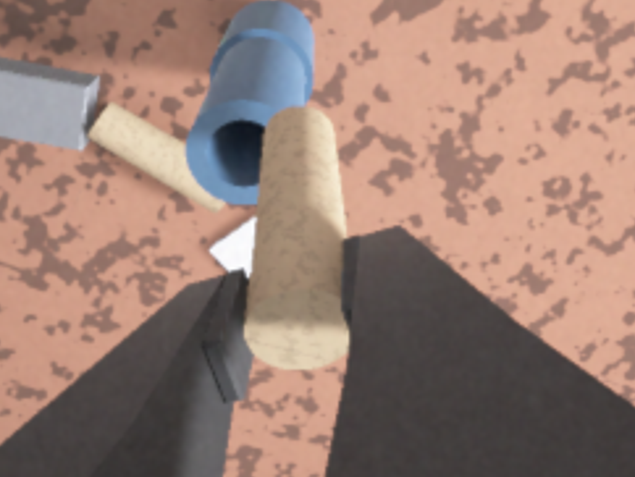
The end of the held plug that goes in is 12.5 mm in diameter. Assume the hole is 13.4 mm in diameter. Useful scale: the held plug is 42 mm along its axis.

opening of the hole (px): (243, 153)
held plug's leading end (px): (299, 135)
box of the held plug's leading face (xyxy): [264, 105, 333, 164]
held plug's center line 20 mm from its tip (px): (300, 210)
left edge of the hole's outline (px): (206, 148)
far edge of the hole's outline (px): (238, 186)
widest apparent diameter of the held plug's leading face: 70 px
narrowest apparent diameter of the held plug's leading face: 58 px
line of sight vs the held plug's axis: 33°
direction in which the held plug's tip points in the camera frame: [-0.08, -0.47, 0.88]
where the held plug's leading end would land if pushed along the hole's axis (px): (300, 119)
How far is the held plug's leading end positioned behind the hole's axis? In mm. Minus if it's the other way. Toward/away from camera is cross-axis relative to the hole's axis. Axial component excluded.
-8.3
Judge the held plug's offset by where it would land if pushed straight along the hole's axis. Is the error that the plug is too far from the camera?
No
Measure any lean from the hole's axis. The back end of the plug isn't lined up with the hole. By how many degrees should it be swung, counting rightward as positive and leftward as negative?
-3°
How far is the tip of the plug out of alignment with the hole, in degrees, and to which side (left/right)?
3 degrees, left
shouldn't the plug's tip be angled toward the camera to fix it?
no
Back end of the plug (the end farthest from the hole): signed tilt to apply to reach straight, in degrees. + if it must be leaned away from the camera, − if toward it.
-9°
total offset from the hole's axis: 12.3 mm
